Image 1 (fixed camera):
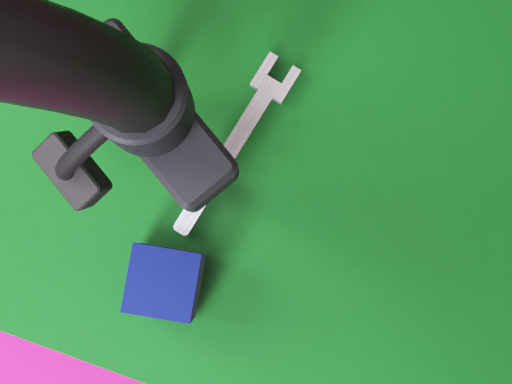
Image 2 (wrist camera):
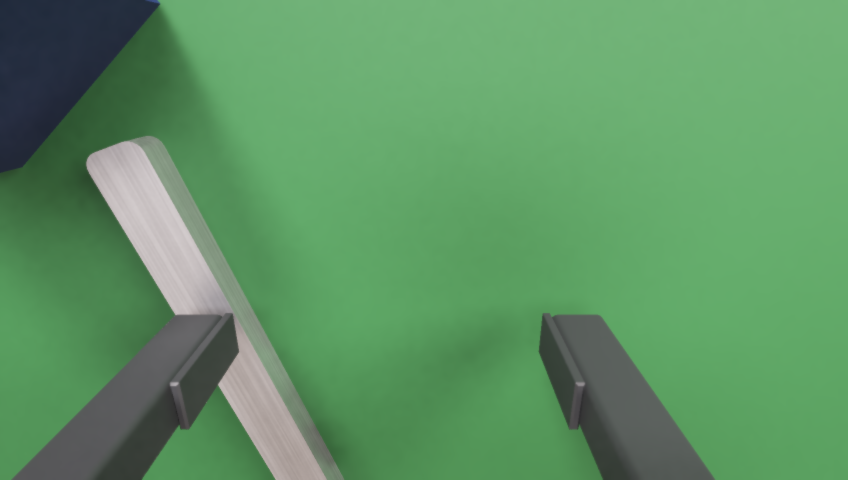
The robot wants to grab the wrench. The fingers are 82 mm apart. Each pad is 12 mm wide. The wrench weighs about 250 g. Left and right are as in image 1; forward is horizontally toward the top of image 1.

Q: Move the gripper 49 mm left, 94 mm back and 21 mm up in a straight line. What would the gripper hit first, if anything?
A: The plastic cube
